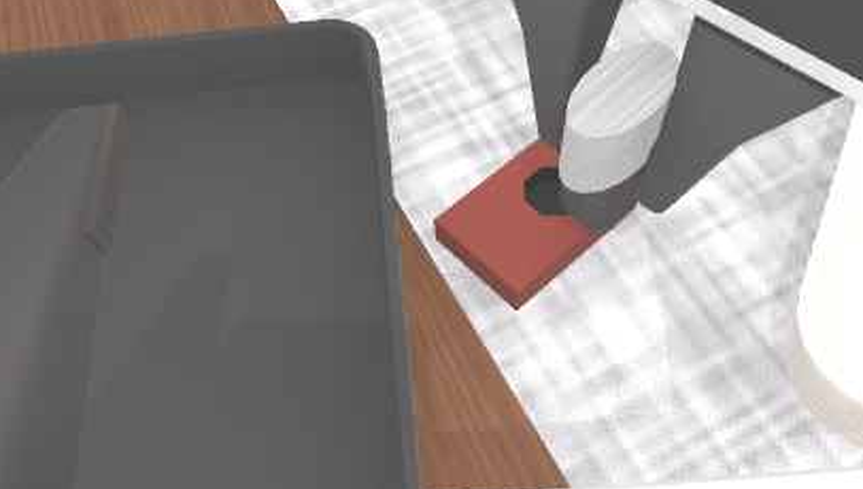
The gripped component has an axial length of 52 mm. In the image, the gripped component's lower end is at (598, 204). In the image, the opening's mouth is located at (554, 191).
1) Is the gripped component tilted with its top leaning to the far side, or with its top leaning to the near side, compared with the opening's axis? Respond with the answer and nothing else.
near side

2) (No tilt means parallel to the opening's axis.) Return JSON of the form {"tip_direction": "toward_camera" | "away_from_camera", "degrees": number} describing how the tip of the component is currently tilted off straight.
{"tip_direction": "away_from_camera", "degrees": 11}

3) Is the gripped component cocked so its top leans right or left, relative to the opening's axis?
right

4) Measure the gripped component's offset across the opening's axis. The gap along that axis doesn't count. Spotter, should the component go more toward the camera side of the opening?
No

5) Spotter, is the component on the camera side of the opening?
Yes
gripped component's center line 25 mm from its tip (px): (609, 154)
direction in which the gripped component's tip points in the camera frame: [-0.03, 0.51, 0.86]
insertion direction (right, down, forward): [0.01, 0.67, 0.75]
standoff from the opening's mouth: 4 mm
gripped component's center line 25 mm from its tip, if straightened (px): (604, 134)
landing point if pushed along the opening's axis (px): (597, 215)
